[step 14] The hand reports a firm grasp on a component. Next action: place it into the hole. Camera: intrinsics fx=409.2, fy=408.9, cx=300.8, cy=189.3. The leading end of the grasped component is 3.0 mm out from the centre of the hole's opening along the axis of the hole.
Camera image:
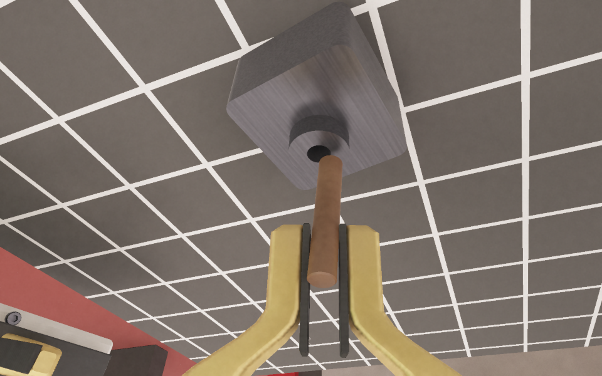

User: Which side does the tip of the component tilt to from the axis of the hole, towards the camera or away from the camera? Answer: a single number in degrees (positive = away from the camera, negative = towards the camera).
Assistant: 2

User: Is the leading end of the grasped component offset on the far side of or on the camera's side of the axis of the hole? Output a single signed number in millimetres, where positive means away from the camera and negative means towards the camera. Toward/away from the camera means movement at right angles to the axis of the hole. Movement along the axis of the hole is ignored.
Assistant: 0

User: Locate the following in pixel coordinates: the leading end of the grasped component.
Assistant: [330, 163]

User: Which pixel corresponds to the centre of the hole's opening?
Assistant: [318, 154]

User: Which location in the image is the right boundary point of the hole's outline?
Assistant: [330, 154]

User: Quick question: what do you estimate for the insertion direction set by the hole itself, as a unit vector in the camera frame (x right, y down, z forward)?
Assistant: [0.04, -0.75, 0.66]

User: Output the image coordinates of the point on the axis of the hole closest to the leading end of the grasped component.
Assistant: [318, 162]

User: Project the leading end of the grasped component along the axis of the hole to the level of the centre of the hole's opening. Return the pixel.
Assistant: [330, 154]
